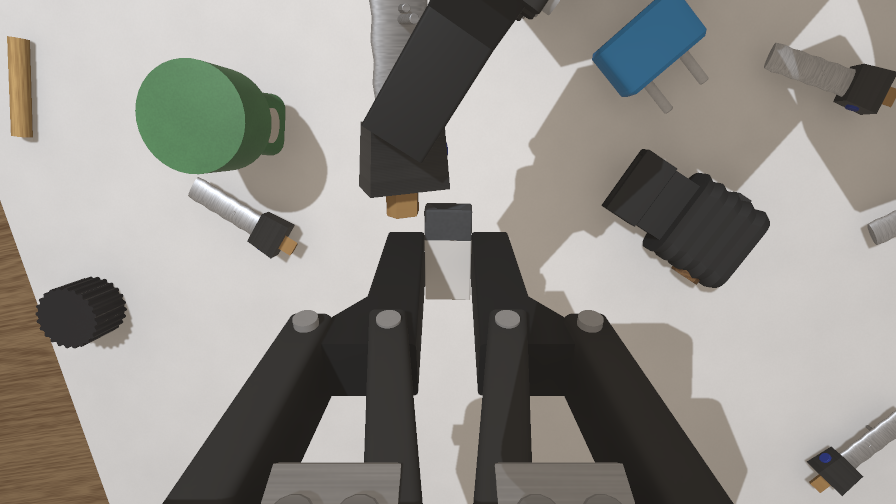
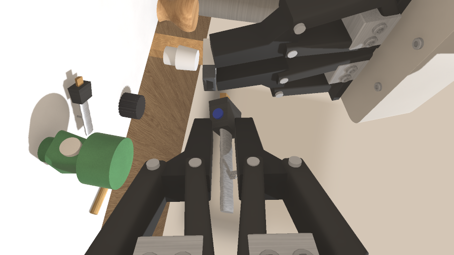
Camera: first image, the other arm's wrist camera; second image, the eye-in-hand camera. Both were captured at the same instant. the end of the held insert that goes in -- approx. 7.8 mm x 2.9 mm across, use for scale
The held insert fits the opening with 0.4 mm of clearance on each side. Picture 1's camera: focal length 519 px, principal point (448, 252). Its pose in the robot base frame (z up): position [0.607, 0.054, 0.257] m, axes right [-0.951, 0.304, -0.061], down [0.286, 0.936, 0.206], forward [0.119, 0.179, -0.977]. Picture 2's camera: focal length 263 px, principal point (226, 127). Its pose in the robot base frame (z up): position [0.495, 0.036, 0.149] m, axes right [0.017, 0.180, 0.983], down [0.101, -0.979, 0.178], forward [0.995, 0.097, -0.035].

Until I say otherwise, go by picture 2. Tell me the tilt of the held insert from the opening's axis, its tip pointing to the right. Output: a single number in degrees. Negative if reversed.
0
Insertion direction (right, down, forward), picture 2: [-0.02, -0.91, 0.41]
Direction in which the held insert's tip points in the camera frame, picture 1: [0.00, 0.92, 0.39]
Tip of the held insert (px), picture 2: (225, 95)
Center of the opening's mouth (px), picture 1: (448, 206)
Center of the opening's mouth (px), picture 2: (209, 85)
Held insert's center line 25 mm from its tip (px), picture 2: (226, 140)
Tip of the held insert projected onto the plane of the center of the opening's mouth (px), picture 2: (225, 95)
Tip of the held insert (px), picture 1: (405, 215)
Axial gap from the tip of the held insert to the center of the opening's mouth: 0 mm

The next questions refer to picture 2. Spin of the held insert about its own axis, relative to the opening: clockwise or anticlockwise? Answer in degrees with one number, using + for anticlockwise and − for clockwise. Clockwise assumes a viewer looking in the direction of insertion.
24
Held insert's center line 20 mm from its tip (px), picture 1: (402, 127)

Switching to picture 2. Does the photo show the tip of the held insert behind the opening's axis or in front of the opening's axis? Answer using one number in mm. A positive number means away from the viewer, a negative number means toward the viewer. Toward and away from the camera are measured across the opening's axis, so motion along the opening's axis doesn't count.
10
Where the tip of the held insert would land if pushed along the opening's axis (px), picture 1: (405, 216)

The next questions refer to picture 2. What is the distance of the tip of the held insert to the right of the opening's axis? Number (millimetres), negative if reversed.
8

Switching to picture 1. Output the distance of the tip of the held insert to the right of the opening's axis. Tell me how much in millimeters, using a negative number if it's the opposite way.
-10

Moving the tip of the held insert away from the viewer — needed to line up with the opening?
Yes

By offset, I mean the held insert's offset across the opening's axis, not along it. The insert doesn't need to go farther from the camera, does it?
Yes, it does.
